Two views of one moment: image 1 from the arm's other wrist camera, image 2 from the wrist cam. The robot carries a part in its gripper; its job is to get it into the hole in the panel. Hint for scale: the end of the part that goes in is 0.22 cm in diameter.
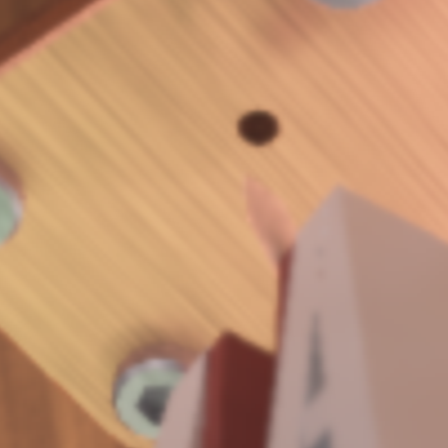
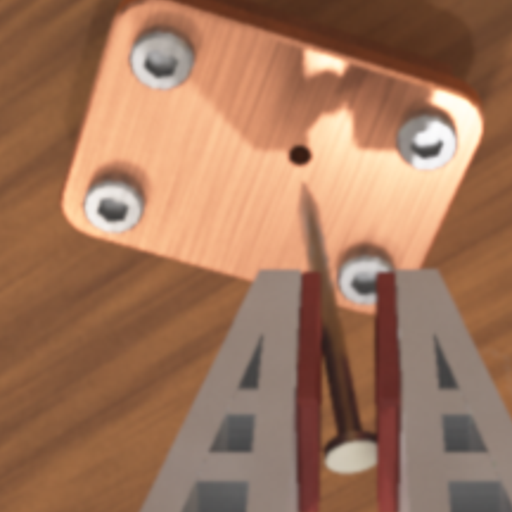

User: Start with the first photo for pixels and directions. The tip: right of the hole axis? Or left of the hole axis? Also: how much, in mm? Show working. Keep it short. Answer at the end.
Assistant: Tip at [247, 177], hole at [258, 127]
Gap along the axis ≈ 6.1 mm
Pushed straight in, it lands at [251, 115]
Its miss has a component of 8.1 px left
Scale that way ≈ 17.58 px/mm
Offset = 8.1 / 17.58 = 0.5 mm
Answer: 0.5 mm left

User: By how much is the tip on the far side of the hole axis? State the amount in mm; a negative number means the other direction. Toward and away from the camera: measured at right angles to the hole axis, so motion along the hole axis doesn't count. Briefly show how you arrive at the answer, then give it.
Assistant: The first photo: tip at [247, 177], hole at [258, 127]
The second photo: tip at [303, 182], hole at [300, 155]
Let g be the gap along the axis, d the offset away from the first photo's camera, and s the offset to the right in the first photo
s ≈ -0.5 mm
In the first photo it looks 2.7 mm out along the axis: 0.56 g + 0.83 d = 2.7
In the second photo it looks 0.4 mm across the axis (right is positive): -0.84 d + 0.54 s = 0.4
Solving: g = 6.0 mm, d = -0.8 mm
Answer: -0.8

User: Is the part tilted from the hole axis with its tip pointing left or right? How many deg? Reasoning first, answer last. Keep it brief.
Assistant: Tip at [247, 177]
10 mm back along its center line: [304, 284]
If it were straight, that would be at [239, 288]
The difference has a component of 63.8 px right
At about 19.53 px/mm, that's 63.8 / 19.53 = 3.3 mm
Its back end leans asin(3.3 / 10) = 19° that way, so its tip points left
Answer: 19° left
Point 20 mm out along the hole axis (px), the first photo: [245, 349]
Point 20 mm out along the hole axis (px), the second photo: [293, 276]
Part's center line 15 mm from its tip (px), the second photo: [327, 310]
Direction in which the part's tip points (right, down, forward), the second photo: [-0.16, -0.69, 0.71]
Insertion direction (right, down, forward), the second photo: [0.00, -0.46, 0.89]
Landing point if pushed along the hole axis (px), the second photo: [304, 148]
